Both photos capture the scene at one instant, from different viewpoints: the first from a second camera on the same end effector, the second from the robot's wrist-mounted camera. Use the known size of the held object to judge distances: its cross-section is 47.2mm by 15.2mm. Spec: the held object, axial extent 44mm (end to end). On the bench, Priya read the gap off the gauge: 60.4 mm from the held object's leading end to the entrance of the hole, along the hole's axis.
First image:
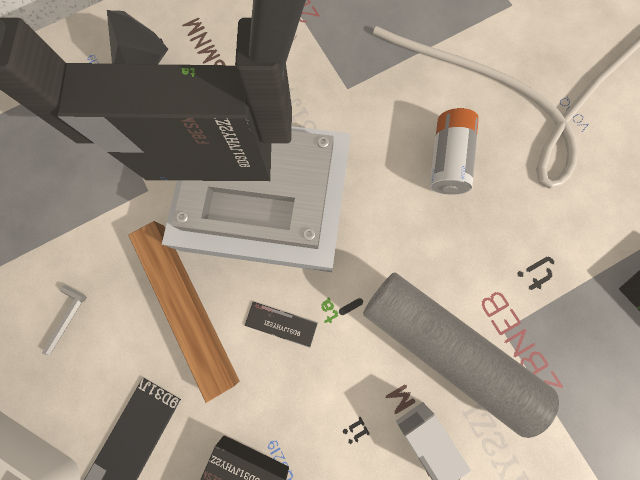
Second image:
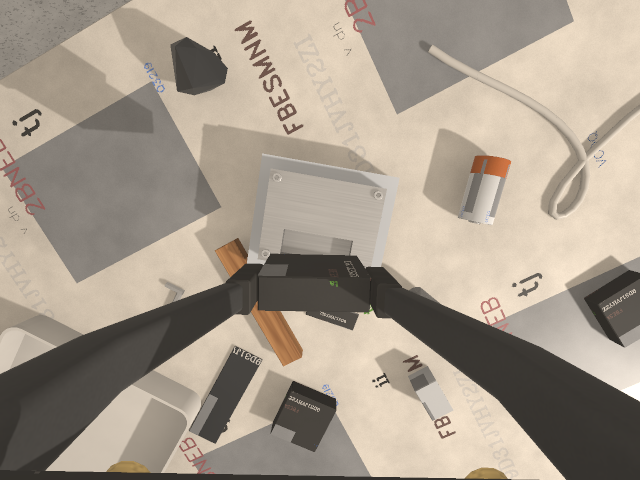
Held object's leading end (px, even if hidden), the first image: [210, 162]
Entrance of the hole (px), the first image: [248, 207]
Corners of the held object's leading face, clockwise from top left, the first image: [152, 145], [270, 146], [269, 180], [148, 179]
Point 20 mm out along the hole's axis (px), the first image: [238, 196]
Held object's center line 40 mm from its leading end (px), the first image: [163, 99]
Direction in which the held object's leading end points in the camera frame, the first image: [-0.02, 0.19, 0.98]
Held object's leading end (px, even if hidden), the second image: [313, 267]
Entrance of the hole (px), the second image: [316, 247]
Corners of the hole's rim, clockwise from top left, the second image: [283, 228], [353, 240], [348, 266], [279, 254]
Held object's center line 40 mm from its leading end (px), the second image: [314, 291]
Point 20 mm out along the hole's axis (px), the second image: [315, 253]
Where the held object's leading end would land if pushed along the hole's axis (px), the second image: [316, 247]
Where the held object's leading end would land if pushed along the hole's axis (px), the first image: [247, 207]
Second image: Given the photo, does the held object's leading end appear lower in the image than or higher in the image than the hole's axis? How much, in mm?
0 mm
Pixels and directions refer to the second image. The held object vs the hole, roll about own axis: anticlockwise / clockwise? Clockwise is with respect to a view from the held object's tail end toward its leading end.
Anticlockwise
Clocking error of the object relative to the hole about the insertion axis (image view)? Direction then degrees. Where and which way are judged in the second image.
CCW 8 deg
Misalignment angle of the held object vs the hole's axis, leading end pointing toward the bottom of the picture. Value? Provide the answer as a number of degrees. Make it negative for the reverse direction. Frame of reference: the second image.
0
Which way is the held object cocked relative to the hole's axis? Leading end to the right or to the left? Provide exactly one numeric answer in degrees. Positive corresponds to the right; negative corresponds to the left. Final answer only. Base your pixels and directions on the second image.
-3
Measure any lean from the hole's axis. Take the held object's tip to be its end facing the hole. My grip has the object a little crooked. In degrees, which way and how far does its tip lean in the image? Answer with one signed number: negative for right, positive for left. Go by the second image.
3°
